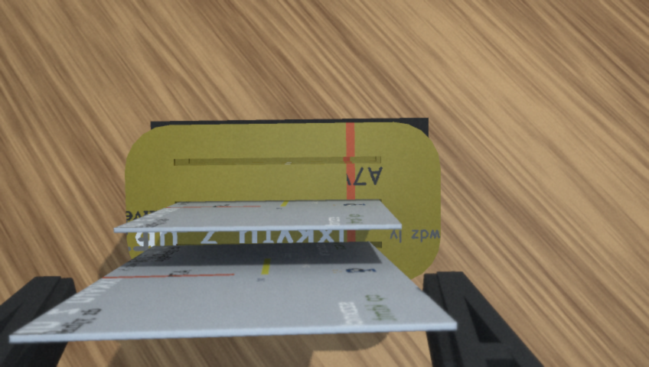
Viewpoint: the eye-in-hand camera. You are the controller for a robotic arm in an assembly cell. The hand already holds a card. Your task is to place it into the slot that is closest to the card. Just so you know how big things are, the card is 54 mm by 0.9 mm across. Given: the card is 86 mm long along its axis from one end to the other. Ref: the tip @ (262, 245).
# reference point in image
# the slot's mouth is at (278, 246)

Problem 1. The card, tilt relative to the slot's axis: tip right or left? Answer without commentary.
left
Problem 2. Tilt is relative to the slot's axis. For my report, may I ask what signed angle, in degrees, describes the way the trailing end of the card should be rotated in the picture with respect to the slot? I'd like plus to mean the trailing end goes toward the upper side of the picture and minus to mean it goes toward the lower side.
-2°
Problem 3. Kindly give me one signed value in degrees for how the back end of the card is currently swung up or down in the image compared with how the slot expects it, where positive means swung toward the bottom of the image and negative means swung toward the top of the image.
-2°
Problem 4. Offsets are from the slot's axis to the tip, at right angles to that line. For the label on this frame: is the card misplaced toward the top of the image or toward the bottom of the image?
Top
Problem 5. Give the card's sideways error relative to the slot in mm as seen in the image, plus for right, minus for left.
-3.5 mm
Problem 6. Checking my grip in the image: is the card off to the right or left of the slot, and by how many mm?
Left, 3.5 mm
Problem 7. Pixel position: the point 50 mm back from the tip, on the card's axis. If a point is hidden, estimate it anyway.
(252, 280)
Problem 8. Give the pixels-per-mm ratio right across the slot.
3.8
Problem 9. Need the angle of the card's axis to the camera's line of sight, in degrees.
7 degrees
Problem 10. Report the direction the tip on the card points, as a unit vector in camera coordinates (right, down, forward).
[-0.06, -0.03, 1.00]
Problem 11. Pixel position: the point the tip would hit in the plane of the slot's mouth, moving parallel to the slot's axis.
(265, 239)
